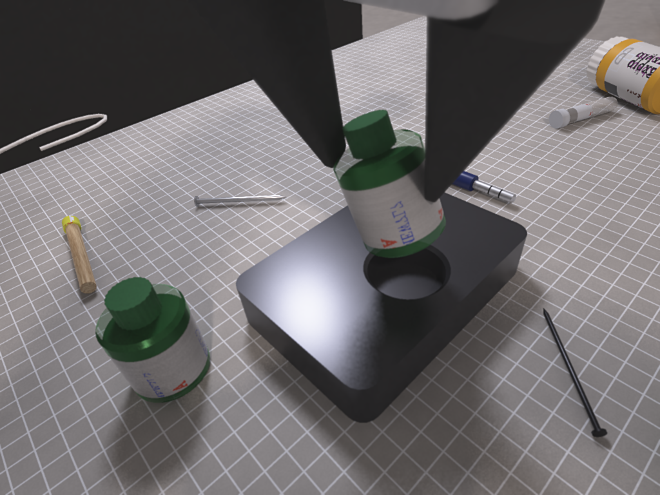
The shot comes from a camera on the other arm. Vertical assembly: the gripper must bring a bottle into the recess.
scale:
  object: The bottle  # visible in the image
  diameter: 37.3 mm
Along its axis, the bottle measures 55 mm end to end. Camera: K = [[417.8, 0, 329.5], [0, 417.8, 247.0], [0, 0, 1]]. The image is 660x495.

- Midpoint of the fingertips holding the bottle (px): (383, 172)
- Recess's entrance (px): (406, 267)
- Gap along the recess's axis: 24 mm
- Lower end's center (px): (405, 234)
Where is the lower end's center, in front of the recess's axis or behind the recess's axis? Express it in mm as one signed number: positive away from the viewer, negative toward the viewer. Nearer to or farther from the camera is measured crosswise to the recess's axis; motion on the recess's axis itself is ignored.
-4
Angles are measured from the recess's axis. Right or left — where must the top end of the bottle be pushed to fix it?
It must be pushed to the right.
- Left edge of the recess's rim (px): (367, 265)
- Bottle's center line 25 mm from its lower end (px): (388, 186)
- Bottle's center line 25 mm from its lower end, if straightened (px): (407, 188)
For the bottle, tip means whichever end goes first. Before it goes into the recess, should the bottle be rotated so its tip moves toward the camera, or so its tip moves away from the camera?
It should be rotated so its tip moves away from the camera.
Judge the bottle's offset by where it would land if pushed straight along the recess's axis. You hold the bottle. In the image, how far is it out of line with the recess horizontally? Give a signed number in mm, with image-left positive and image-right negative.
+1 mm
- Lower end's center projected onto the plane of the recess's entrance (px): (403, 272)
